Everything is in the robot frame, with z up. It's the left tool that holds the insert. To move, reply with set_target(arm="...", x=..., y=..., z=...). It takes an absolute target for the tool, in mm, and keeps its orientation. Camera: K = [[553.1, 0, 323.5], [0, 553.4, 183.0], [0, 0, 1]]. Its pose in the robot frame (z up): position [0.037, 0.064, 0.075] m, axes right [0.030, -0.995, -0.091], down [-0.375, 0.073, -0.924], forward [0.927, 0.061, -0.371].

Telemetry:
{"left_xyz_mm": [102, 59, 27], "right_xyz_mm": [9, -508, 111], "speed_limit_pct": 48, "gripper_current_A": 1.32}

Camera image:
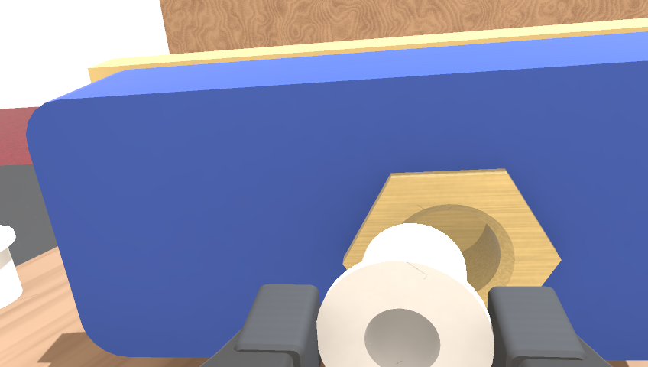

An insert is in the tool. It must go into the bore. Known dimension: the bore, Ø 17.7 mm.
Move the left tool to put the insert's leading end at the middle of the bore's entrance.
set_target(arm="left", x=105, y=53, z=27)

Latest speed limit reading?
48%
